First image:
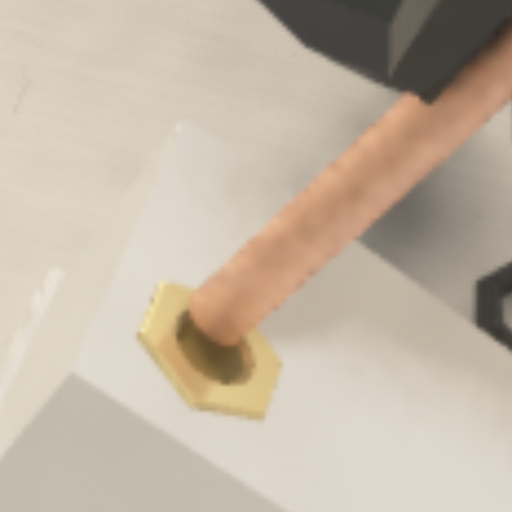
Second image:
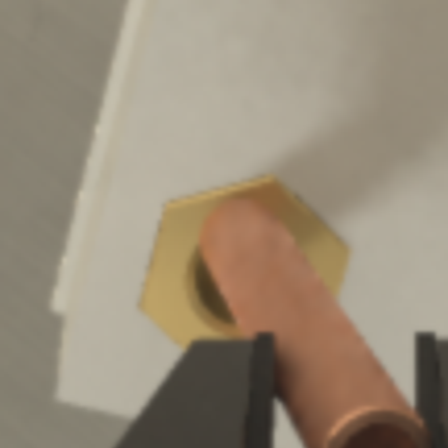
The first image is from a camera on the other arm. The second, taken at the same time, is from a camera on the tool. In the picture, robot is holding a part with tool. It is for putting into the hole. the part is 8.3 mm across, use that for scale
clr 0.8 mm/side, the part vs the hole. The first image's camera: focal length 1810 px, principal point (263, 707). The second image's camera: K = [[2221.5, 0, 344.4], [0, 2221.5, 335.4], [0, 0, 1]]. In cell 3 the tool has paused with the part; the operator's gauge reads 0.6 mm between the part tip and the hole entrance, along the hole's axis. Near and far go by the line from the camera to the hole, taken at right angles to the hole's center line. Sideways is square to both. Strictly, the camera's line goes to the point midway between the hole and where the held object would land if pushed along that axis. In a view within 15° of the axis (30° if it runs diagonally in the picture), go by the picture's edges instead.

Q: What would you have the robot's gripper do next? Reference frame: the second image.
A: Tilt the part's back end 6° left, pivoting on its tip. Shift the part 4 mm down in the image. Then guide it straight in.

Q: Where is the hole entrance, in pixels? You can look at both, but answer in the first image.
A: (215, 346)

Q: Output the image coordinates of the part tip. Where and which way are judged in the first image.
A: (215, 317)

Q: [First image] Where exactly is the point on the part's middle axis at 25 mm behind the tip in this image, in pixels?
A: (345, 199)

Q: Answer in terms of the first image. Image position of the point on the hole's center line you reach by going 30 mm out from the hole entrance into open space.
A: (354, 192)

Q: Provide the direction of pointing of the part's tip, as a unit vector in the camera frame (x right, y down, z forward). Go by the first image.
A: [-0.63, 0.42, 0.65]

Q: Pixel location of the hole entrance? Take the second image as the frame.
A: (245, 281)

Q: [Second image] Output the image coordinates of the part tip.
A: (241, 239)

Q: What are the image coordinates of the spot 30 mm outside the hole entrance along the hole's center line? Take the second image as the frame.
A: (260, 372)

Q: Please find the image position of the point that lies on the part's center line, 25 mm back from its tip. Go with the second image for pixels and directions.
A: (283, 307)

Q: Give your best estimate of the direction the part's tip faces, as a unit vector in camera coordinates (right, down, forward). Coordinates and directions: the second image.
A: [-0.19, -0.28, 0.94]

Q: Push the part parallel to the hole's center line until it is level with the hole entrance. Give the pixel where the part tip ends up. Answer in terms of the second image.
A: (241, 238)

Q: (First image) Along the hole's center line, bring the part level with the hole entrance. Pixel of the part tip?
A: (212, 320)
